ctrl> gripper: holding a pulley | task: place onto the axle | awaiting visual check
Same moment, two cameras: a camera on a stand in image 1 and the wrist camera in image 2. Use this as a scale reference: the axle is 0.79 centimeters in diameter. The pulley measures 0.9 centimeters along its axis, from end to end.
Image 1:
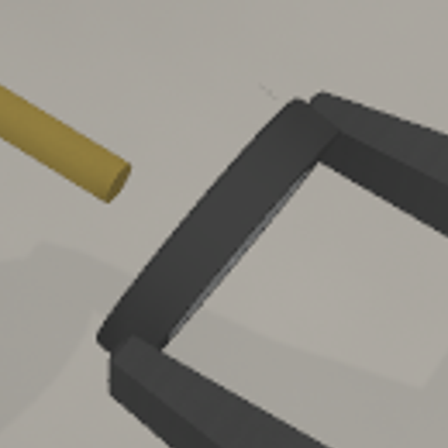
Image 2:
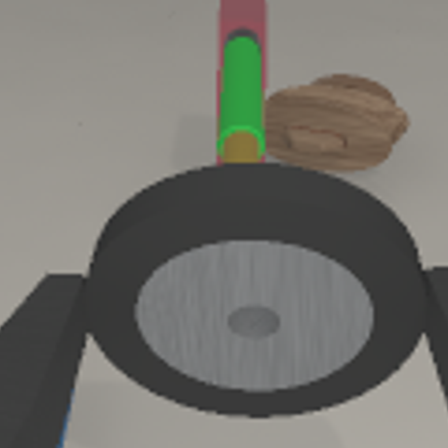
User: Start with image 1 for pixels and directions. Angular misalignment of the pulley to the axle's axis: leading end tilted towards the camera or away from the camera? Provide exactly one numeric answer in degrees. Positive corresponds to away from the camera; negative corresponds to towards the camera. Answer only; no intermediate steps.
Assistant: -9
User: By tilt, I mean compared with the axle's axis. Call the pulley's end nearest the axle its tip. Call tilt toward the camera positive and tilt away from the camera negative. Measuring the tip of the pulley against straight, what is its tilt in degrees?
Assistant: +9°
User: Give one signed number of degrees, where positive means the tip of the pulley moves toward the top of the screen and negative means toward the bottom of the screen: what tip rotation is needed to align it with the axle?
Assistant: -8
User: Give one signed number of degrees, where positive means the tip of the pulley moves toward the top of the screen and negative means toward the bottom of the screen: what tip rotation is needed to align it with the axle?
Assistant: -8
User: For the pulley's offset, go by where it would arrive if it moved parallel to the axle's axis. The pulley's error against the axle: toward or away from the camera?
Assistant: Away
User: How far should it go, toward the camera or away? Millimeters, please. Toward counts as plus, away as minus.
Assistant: +2 mm
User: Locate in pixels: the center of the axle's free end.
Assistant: [118, 183]
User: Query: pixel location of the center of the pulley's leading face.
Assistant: [195, 218]
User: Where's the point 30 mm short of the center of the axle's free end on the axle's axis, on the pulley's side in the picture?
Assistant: [272, 278]
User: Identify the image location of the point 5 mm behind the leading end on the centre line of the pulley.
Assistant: [218, 237]
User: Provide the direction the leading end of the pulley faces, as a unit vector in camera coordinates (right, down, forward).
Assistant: [-0.74, -0.62, 0.24]
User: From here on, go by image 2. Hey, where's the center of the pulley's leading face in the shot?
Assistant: [256, 282]
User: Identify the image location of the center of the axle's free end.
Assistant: [239, 237]
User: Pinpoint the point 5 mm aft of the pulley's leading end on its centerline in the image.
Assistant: [255, 303]
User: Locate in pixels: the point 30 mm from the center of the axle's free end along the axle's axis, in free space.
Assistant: [238, 334]
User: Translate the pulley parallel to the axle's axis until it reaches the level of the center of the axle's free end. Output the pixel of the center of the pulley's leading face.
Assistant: [255, 242]
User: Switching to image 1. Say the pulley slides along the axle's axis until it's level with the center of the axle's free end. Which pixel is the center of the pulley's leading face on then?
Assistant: [126, 176]
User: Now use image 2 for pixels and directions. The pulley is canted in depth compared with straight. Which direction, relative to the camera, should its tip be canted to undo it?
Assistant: Away from the camera
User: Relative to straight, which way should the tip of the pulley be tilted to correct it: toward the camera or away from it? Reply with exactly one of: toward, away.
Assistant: away
